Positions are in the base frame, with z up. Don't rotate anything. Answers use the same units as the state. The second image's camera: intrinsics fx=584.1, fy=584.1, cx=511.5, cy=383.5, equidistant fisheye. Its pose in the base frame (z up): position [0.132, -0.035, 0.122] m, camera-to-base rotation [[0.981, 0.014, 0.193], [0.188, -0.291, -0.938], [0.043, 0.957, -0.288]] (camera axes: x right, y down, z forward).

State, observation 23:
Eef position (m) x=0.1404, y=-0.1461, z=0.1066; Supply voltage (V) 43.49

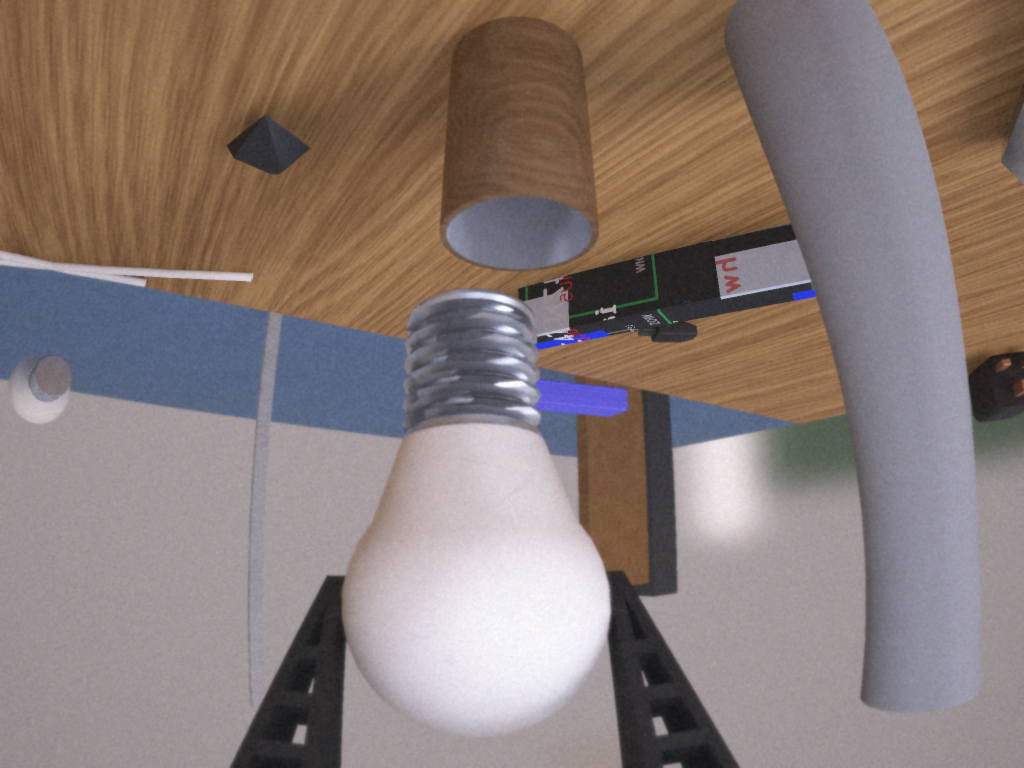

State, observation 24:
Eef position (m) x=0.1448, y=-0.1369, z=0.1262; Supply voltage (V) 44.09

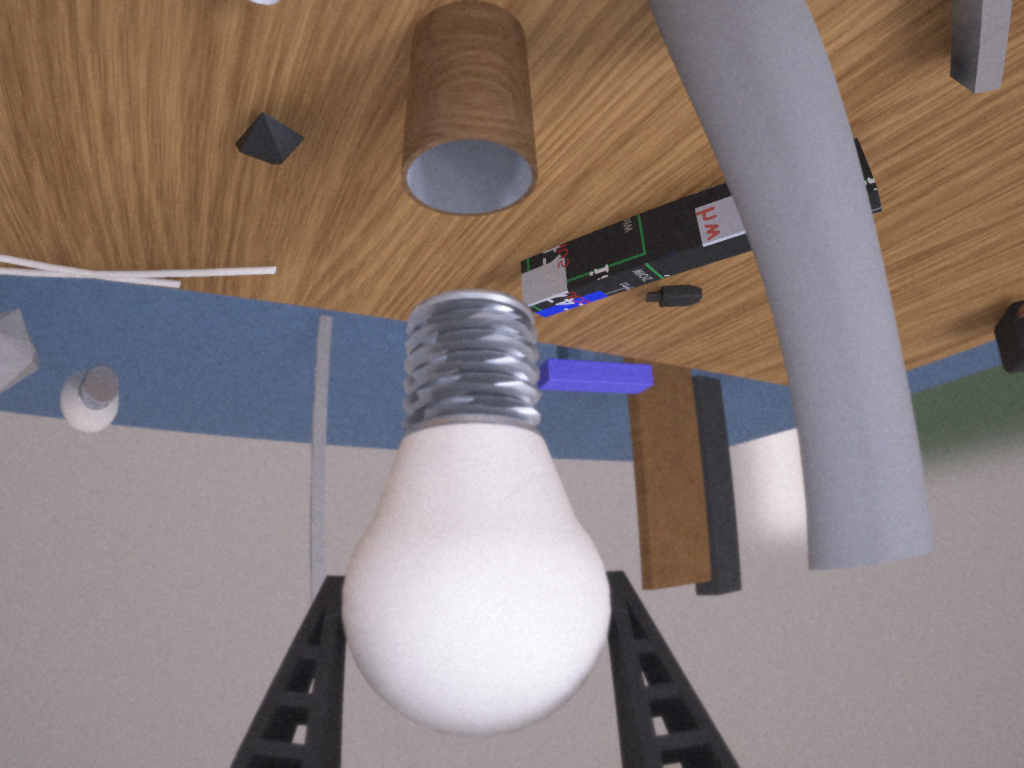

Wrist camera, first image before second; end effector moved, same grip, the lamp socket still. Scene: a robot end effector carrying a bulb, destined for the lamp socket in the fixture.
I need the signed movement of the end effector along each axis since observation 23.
x=0.0044, y=0.0092, z=0.0196
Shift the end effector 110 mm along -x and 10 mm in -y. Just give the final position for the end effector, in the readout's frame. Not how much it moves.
x=0.0348, y=-0.1469, z=0.1262
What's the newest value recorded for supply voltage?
44.09 V
